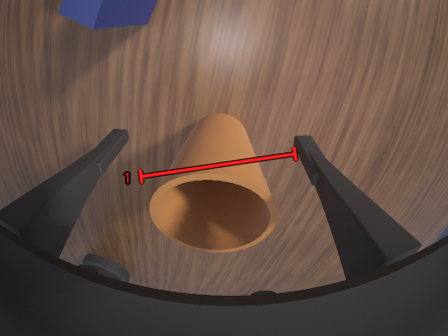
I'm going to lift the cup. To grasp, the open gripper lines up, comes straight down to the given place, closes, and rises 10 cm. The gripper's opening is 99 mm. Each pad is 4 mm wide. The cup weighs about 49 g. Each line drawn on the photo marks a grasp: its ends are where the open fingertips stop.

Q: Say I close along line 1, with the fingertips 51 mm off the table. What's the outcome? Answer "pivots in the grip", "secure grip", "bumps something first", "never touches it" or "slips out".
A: secure grip
